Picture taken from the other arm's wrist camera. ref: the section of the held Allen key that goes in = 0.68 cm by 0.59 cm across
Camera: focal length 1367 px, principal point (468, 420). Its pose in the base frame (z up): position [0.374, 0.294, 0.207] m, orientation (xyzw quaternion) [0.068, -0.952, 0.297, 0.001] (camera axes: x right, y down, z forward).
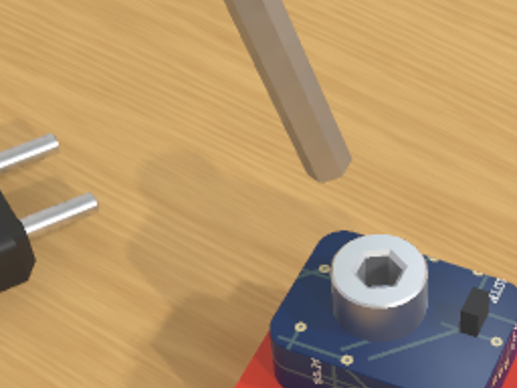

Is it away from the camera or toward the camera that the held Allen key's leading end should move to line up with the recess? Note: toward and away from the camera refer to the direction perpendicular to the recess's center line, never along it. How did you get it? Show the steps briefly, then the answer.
Bottom at (330, 168), recess at (379, 268)
Gap along the axis ≈ 30.2 mm
Pushed straight in, it lands at (338, 304)
Its miss has a component of 34.6 px toward the camera
Scale that way ≈ 4.78 px/mm
Offset = 34.6 / 4.78 = 7.2 mm
=> Away
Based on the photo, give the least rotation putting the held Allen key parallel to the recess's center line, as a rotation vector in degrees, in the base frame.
[-2, -19, 0]
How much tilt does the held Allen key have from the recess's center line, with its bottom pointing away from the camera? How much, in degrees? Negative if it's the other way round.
-6
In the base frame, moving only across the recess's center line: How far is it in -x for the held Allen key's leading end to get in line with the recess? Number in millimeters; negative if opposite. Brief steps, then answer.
Move right ≈ 6.8 mm, along [-0.98, -0.20, 0.00]
Move away from the camera ≈ 7.2 mm, along [0.20, -0.98, 0.00]
x: 6.8 × -0.98 + 7.2 × 0.2 = -5.2 mm
=> 5.2
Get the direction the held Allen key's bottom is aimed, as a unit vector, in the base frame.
[-0.32, 0.04, -0.95]
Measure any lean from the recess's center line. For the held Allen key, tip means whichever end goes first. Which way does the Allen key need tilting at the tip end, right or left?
Left
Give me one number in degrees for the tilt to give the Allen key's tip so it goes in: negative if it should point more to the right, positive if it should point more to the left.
+18°
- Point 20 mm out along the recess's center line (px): (377, 181)
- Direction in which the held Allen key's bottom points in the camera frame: [0.27, 0.61, 0.75]
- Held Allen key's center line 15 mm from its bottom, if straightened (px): (326, 87)
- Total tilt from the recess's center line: 19°
